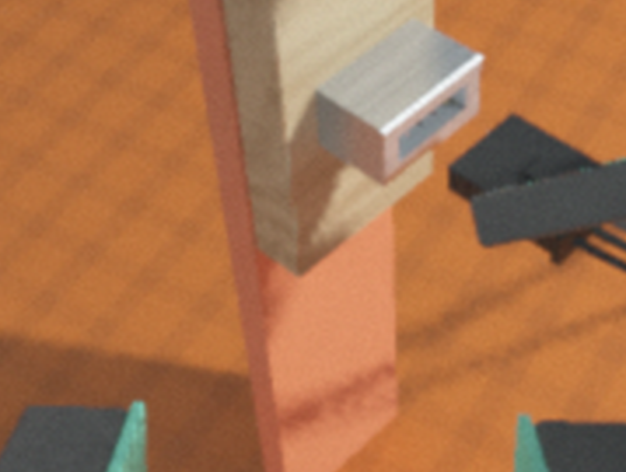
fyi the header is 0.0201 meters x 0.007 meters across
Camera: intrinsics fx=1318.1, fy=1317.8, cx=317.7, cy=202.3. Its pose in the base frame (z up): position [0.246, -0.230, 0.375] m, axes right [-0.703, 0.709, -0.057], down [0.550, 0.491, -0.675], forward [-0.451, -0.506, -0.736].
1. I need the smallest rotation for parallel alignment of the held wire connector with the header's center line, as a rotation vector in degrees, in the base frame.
[0, 0, 0]

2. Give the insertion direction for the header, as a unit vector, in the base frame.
[0.00, -1.00, 0.00]

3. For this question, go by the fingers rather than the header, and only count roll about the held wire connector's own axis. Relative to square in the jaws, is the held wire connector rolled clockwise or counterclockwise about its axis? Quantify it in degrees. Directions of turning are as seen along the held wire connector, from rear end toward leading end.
29.3° counterclockwise

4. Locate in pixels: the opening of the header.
[433, 122]

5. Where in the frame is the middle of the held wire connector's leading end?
[479, 149]

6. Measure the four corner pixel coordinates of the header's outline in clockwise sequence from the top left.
[398, 136], [467, 82], [466, 108], [399, 161]

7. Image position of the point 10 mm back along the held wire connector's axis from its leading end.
[521, 174]

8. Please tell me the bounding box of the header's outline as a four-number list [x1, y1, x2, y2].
[398, 82, 467, 161]

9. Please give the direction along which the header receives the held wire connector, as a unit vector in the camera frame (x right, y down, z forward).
[-0.71, -0.49, 0.51]

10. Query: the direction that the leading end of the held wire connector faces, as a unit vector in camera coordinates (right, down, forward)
[-0.71, -0.49, 0.50]

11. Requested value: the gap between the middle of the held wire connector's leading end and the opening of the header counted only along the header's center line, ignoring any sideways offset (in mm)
11.8

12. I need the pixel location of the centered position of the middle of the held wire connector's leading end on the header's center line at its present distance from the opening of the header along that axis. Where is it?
[479, 150]

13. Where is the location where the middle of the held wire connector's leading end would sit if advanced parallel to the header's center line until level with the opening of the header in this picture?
[433, 121]

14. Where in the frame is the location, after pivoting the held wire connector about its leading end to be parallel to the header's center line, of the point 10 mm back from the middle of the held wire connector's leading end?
[520, 174]

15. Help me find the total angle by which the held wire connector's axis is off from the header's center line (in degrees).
0.3
